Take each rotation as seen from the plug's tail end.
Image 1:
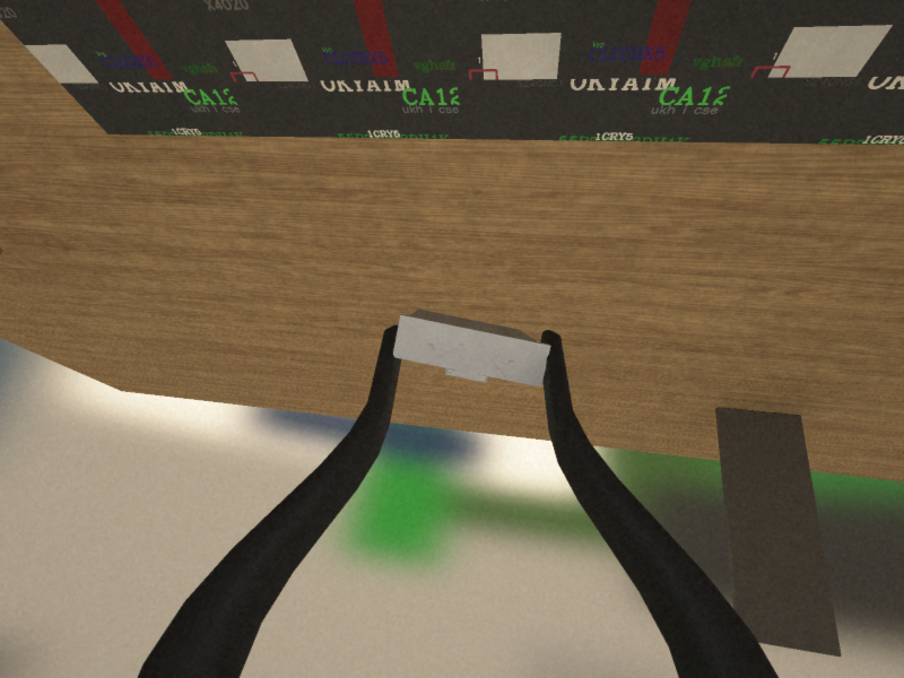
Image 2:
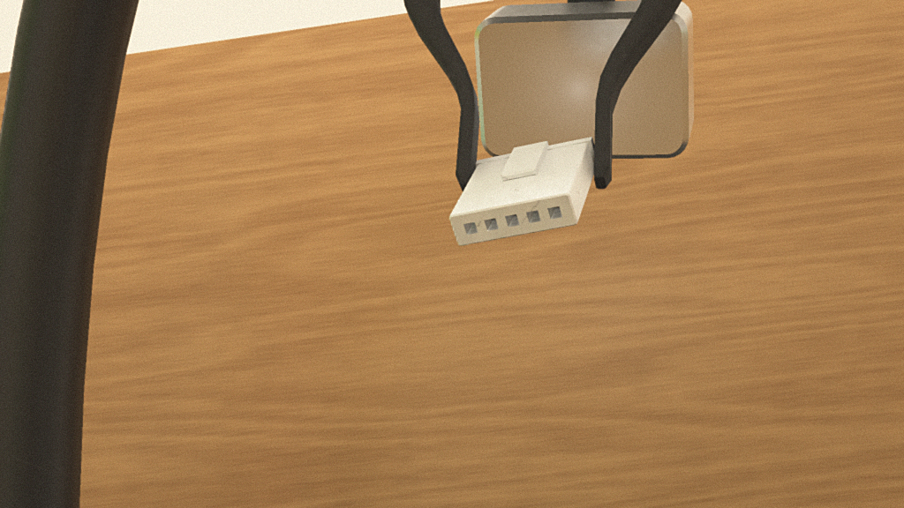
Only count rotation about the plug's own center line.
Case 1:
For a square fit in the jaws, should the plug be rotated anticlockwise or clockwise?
Anticlockwise
